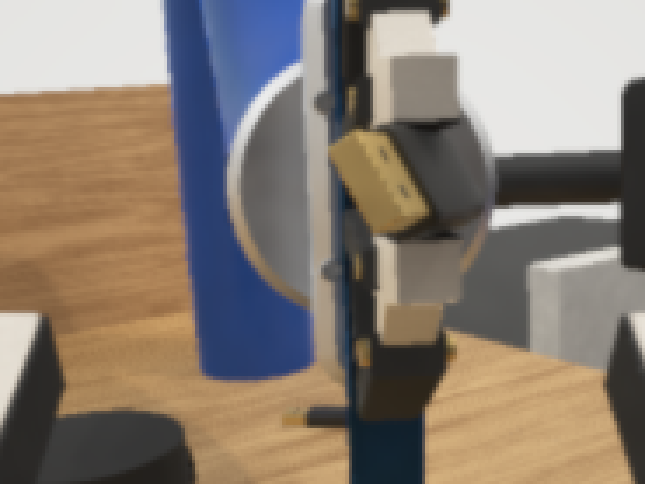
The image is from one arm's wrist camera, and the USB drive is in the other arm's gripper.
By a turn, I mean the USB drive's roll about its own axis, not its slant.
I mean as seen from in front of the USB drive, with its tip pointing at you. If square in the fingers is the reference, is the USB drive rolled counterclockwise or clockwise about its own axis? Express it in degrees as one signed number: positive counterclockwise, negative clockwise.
29
